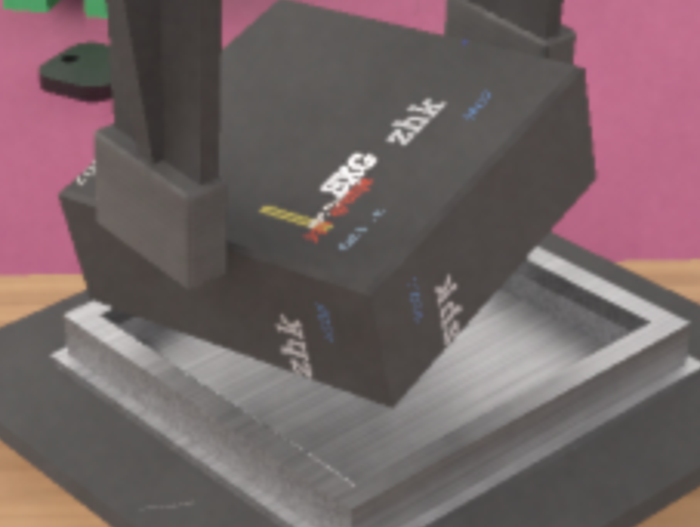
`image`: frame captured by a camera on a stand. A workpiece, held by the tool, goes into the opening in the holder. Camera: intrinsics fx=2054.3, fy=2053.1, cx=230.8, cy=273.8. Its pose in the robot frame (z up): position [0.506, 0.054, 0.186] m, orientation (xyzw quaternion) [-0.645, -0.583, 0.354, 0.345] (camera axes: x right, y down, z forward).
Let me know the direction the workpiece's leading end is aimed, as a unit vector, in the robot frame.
[-0.12, 0.15, -0.98]

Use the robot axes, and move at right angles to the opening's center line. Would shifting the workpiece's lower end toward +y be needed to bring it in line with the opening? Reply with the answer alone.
yes

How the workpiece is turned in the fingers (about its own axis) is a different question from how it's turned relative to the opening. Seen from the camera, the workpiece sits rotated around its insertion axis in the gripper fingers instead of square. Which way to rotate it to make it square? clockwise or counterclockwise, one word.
clockwise

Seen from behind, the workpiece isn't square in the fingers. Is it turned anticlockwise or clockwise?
anticlockwise

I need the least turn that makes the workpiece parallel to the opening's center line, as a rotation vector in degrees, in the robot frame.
[-9, -7, 0]

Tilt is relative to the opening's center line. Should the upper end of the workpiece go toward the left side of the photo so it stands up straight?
No

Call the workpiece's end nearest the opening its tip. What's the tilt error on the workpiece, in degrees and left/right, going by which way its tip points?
8° right

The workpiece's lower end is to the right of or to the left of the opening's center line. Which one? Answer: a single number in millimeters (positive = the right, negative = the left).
-3.8

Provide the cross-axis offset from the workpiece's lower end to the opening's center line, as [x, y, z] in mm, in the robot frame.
[2.0, 3.6, 0.0]

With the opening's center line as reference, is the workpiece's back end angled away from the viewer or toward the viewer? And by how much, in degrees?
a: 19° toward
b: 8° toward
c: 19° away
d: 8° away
b

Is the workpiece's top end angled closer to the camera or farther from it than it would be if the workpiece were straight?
It's angled closer to the camera.

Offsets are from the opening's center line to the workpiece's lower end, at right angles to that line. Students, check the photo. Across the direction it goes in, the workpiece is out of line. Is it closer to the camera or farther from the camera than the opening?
Farther

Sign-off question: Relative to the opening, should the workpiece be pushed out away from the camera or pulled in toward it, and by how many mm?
In toward the camera, 1.6 mm

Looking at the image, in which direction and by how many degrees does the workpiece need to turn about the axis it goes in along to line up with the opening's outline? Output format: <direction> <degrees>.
clockwise 13

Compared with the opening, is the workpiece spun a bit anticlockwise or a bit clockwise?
anticlockwise
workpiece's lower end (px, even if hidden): [343, 243]
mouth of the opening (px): [370, 318]
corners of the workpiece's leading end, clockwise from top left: [98, 302], [304, 108], [590, 185], [392, 407]
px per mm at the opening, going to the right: 6.4
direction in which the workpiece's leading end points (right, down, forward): [0.19, 0.77, 0.61]

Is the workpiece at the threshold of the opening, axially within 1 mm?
no
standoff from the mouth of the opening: 12.8 mm
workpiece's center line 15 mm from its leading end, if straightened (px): [341, 158]
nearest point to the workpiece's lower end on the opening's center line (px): [368, 248]
